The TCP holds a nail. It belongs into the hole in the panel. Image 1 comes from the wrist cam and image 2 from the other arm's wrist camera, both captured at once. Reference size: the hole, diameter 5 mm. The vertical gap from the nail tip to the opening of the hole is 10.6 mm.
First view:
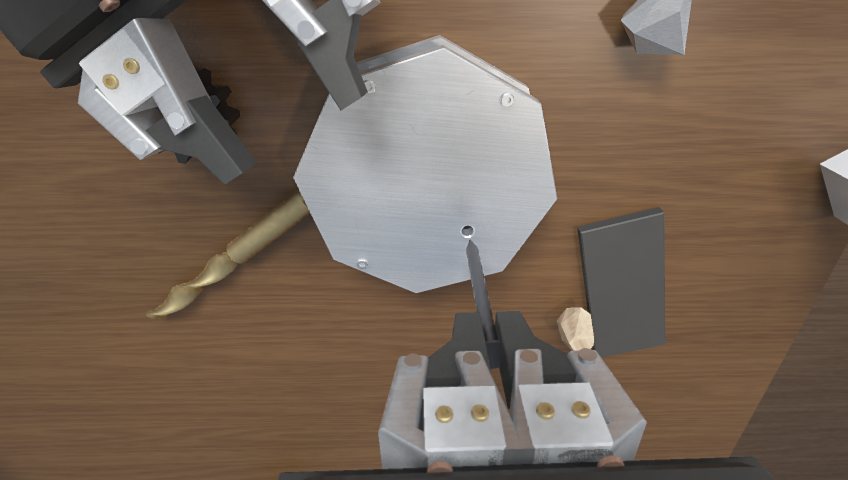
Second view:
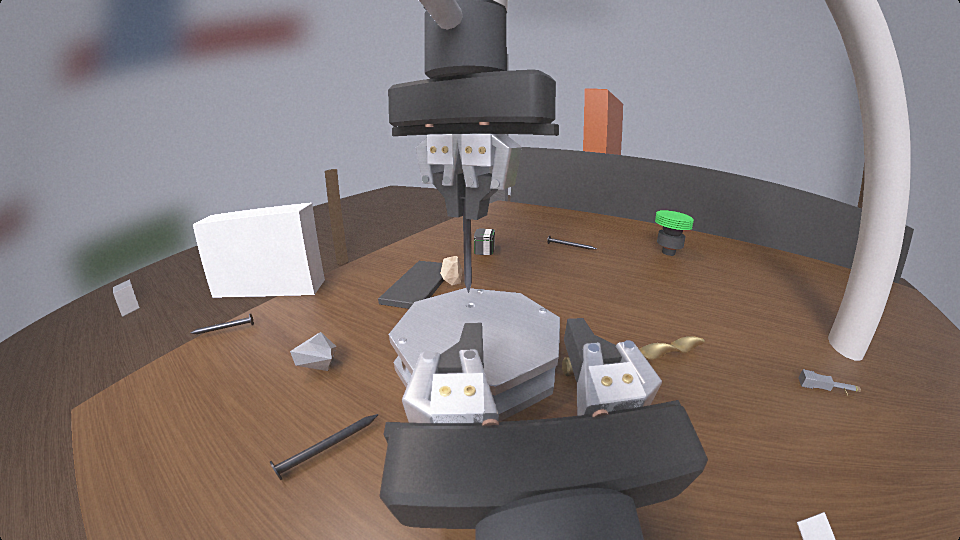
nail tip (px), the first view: x=470, y=240
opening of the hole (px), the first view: x=467, y=231
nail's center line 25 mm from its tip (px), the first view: x=477, y=277
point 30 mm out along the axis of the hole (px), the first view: x=476, y=274
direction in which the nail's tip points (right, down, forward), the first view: [-0.02, -0.53, 0.85]
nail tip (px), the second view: x=468, y=292
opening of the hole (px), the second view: x=470, y=305
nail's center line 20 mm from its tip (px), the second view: x=467, y=263
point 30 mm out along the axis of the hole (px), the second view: x=469, y=262
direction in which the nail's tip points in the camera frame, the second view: [0.00, 0.92, 0.40]
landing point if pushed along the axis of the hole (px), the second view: x=468, y=307
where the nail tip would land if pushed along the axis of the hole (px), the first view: x=467, y=226

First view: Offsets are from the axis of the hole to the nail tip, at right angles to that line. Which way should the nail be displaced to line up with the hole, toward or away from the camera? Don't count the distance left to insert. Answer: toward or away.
away

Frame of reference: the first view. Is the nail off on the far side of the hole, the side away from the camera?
No

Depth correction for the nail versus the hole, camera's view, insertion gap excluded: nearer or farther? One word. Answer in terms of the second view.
farther
